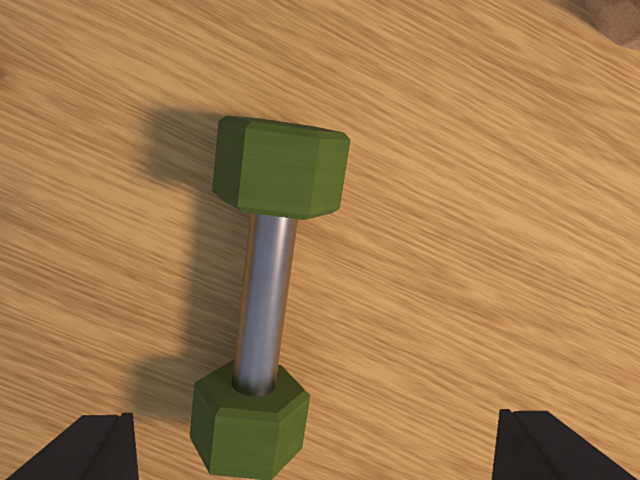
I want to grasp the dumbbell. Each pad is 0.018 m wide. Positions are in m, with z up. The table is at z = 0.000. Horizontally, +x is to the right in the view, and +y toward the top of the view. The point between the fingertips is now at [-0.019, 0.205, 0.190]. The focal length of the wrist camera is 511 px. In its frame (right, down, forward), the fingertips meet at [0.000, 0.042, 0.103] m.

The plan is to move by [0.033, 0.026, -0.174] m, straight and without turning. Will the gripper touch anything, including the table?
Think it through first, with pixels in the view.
Path of the gripper's tip: [318, 448] to [370, 187]
Height above the table: 0.190 m to 0.015 m
After 0.139 m, a finger hits the dumbbell at [281, 211].
Answer: Yes.
